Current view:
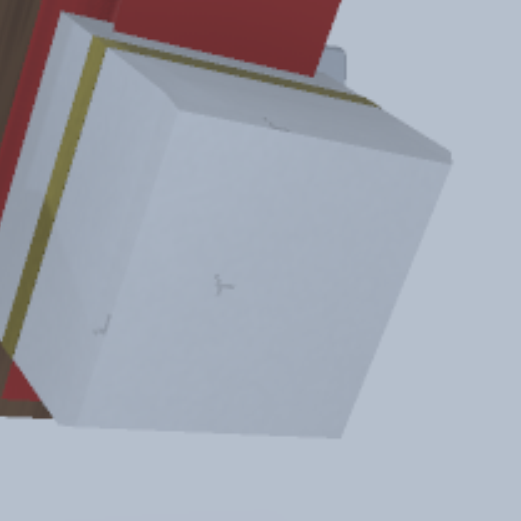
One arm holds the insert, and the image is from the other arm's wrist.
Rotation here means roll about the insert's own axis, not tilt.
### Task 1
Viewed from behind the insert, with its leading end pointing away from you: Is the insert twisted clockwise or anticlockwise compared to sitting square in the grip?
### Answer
anticlockwise
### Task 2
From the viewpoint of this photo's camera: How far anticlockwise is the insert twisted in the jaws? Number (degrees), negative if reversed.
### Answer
-6.1
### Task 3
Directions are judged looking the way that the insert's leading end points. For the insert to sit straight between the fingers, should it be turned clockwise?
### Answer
yes
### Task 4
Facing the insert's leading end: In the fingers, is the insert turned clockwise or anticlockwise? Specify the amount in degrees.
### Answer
clockwise, 6.1 degrees
